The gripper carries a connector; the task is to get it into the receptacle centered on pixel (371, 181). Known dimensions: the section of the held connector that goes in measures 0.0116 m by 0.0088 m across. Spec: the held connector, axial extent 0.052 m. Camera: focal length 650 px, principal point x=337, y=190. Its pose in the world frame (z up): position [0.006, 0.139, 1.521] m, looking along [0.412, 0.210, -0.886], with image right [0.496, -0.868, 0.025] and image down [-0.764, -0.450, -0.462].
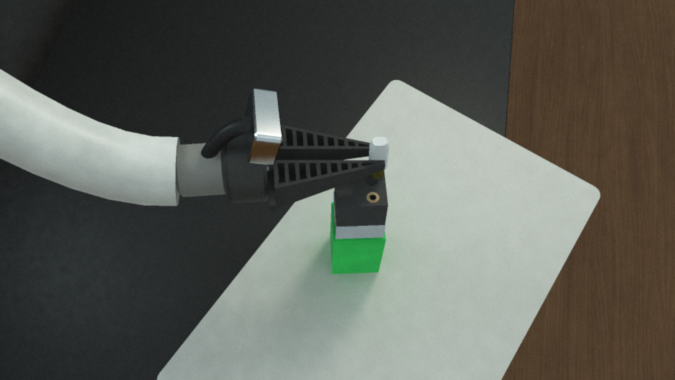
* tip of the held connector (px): x=377, y=174
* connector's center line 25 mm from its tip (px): x=378, y=159
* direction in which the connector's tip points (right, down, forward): [0.00, 0.56, 0.83]
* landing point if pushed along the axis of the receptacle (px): x=377, y=174

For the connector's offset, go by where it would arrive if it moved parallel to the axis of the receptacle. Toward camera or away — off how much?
8.3 mm away from the camera.

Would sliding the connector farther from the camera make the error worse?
Yes

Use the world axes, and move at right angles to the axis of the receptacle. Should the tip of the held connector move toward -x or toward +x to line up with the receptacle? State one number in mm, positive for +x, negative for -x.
-9.5

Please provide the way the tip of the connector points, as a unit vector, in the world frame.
[-0.08, -0.08, -0.99]

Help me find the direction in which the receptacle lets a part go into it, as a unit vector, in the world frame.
[-0.10, -0.06, -0.99]

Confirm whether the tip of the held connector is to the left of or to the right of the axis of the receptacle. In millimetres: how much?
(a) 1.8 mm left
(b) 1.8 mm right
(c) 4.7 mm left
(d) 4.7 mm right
d

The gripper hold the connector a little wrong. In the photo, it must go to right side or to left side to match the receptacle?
Left side
